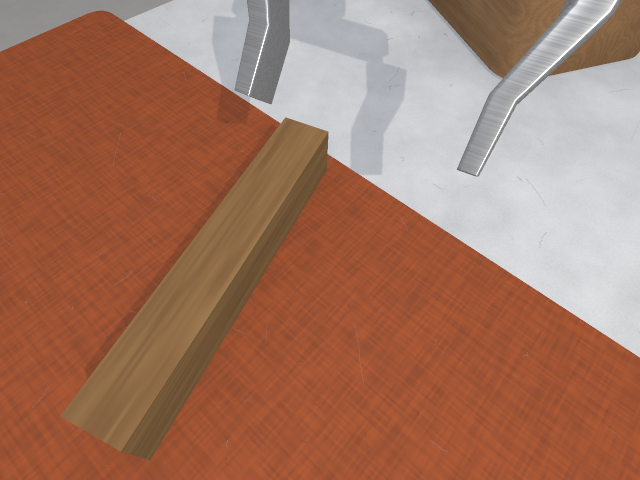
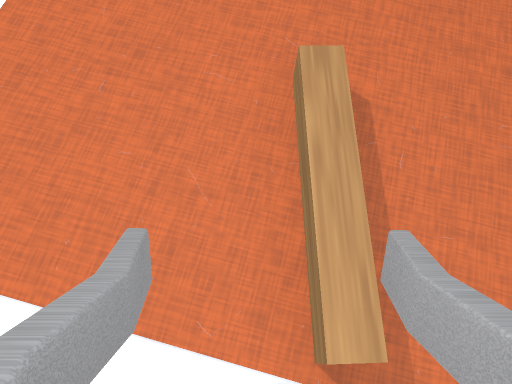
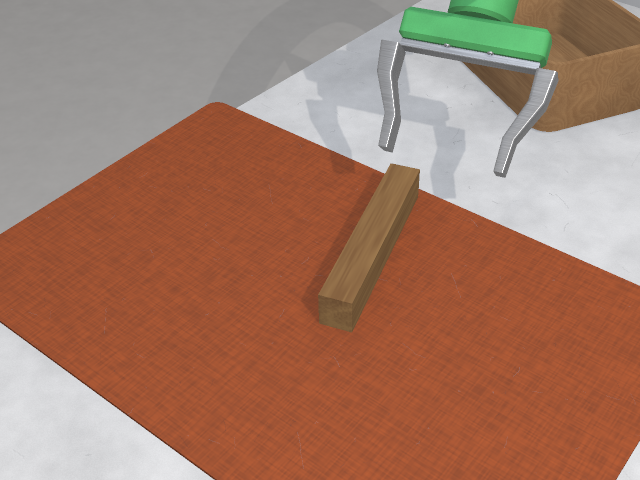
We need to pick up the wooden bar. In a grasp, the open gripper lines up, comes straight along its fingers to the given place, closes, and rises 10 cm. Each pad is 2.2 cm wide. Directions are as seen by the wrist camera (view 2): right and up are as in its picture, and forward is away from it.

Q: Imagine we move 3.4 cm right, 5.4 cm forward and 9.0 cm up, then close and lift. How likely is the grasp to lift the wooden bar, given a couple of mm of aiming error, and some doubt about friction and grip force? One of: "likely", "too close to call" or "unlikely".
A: unlikely

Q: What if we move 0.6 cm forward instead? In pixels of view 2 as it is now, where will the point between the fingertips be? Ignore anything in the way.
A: [268, 254]

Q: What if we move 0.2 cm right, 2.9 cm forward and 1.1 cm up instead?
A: [270, 220]

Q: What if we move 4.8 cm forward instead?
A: [265, 240]
